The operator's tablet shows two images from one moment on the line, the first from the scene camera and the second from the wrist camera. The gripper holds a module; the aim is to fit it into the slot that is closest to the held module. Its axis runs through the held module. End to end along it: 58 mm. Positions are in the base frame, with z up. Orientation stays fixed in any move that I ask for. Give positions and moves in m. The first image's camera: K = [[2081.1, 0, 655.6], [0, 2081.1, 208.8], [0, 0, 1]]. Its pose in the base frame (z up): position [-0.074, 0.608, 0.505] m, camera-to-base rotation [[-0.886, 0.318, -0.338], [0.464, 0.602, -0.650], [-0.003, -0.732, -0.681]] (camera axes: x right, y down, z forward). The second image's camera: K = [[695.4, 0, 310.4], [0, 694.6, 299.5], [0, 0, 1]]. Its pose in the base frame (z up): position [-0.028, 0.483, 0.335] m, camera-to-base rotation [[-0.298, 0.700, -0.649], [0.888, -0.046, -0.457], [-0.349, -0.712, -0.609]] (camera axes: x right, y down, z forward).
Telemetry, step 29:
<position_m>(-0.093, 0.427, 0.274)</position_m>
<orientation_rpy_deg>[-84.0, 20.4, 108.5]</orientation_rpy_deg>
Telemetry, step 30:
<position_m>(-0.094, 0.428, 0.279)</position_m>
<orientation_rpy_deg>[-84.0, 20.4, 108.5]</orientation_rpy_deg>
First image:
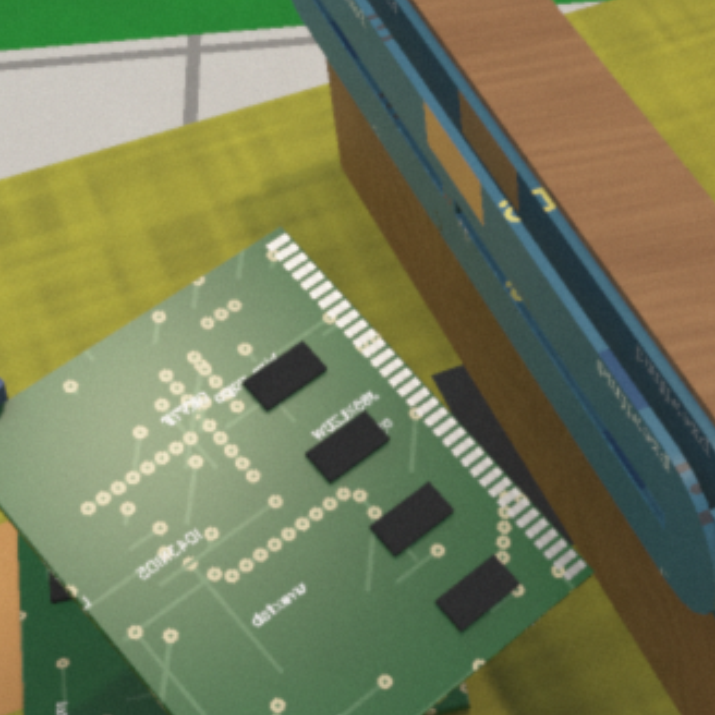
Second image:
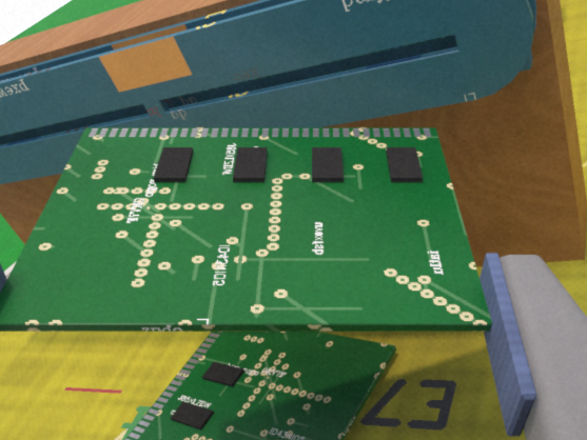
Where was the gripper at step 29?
(-0.093, 0.427, 0.274)
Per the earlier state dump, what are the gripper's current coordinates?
(-0.094, 0.428, 0.279)
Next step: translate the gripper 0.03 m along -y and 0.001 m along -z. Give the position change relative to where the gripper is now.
(0.000, -0.030, -0.001)
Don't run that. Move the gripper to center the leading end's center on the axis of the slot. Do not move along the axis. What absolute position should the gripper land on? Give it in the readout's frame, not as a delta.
(-0.094, 0.429, 0.280)
